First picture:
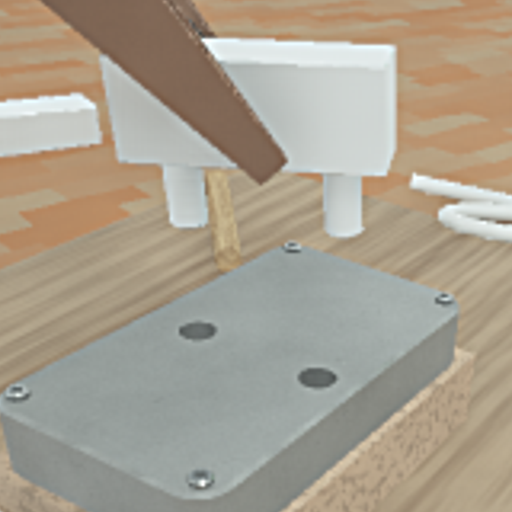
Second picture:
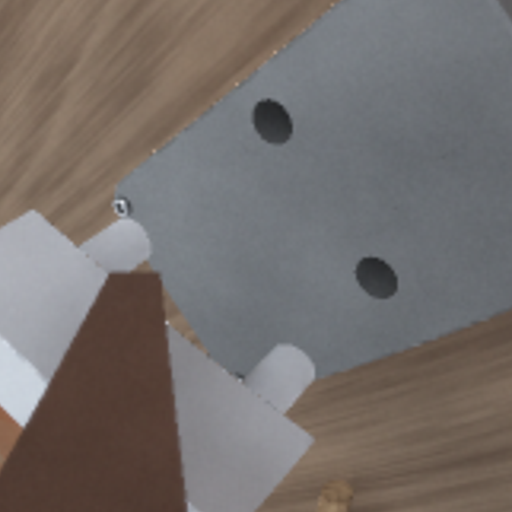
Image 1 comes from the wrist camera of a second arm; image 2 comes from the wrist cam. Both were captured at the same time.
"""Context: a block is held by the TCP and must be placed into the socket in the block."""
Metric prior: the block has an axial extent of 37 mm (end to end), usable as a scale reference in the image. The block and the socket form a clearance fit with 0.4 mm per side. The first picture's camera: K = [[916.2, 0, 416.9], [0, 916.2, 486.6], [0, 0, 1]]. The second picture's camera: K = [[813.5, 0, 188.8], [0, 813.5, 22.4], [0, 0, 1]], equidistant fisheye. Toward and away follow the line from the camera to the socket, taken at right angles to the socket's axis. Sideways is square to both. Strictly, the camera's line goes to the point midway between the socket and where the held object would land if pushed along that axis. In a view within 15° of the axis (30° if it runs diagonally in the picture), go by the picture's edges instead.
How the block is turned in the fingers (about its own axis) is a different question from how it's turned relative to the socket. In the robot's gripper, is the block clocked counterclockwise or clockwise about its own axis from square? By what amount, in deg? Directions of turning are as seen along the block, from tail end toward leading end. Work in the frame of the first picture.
Clockwise, 21°

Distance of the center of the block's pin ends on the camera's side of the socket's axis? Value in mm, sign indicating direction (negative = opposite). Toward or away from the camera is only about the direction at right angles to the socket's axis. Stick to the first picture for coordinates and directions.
-8.0

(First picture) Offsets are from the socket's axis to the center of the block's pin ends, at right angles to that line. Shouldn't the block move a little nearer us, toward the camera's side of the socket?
Yes

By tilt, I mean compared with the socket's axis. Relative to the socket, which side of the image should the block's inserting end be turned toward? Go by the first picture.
Left

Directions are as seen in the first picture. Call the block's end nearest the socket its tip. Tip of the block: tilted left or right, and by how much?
Right by 4°

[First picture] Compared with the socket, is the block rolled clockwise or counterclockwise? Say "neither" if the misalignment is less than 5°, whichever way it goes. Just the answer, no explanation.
Counterclockwise

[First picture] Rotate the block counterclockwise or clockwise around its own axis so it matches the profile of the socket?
Clockwise
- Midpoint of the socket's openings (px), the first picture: (256, 353)
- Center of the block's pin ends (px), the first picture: (266, 227)
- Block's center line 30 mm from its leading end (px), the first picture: (254, 87)
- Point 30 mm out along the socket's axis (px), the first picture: (252, 234)
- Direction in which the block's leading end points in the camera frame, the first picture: [-0.02, 0.79, 0.62]
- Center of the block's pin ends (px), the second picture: (212, 299)
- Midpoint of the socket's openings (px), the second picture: (324, 200)
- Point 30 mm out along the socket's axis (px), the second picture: (224, 277)
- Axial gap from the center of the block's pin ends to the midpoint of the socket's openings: 28.3 mm
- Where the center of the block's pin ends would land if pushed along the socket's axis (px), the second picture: (304, 227)
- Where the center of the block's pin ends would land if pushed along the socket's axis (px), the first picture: (268, 337)

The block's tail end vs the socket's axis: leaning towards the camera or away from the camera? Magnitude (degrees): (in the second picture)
Towards, 2°
